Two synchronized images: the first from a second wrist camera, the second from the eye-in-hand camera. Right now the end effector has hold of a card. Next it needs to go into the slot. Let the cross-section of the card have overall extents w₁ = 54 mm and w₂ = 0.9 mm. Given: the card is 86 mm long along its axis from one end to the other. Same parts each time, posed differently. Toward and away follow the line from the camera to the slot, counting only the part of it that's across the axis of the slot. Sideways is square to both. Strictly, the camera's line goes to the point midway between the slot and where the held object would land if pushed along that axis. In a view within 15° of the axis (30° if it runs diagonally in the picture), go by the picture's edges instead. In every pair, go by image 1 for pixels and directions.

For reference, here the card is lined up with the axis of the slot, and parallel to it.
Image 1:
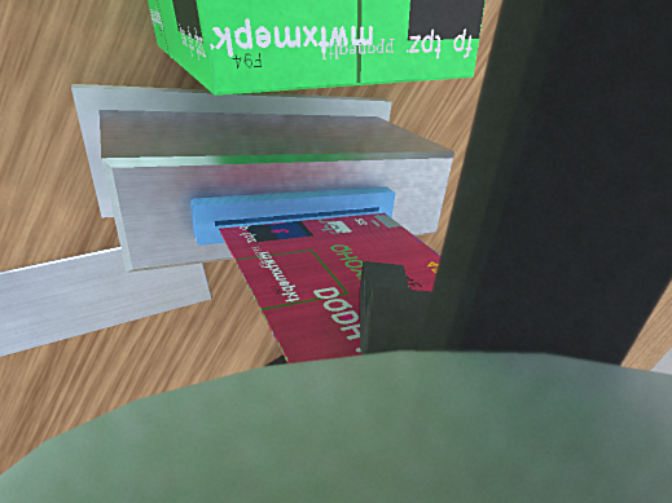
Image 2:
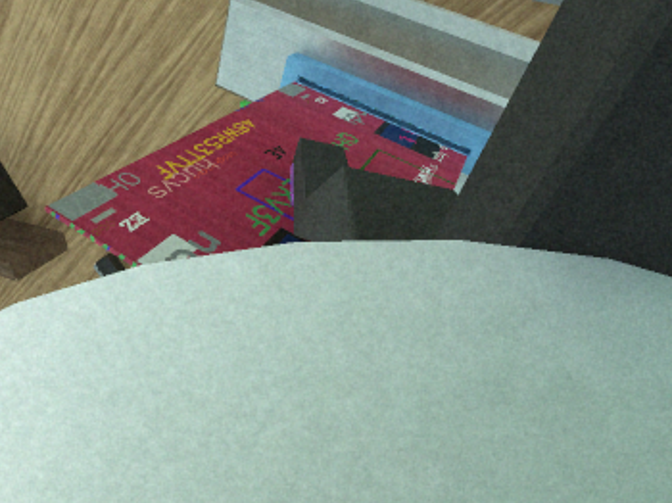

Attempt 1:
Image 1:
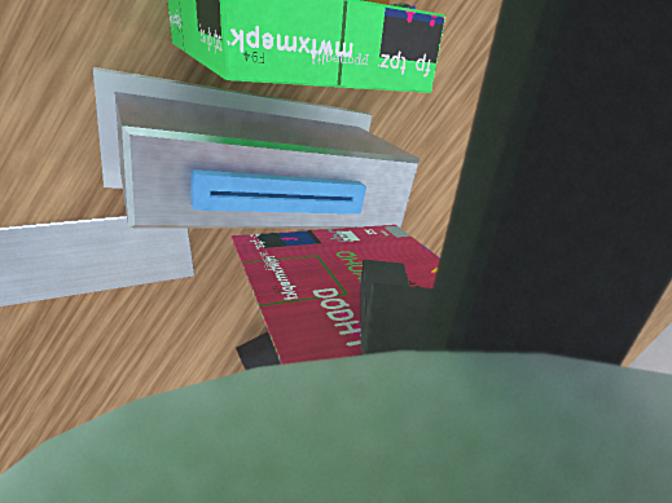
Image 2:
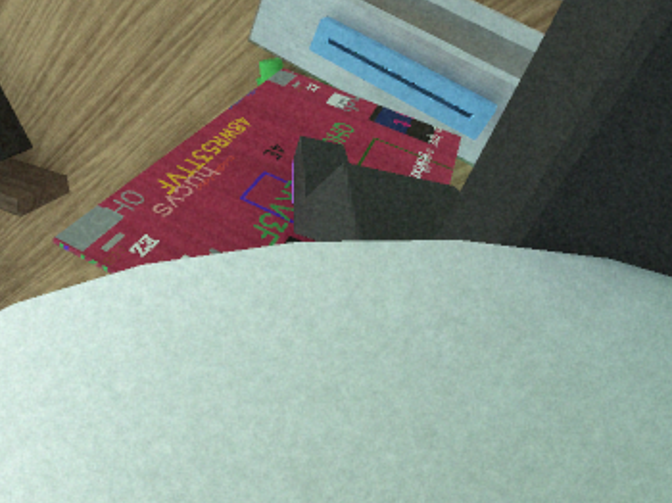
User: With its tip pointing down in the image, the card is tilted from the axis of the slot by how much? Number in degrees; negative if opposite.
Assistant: 5
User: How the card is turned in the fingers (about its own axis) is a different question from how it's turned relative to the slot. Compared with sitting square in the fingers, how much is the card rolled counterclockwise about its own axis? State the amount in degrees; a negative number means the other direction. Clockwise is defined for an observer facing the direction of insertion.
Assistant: 0
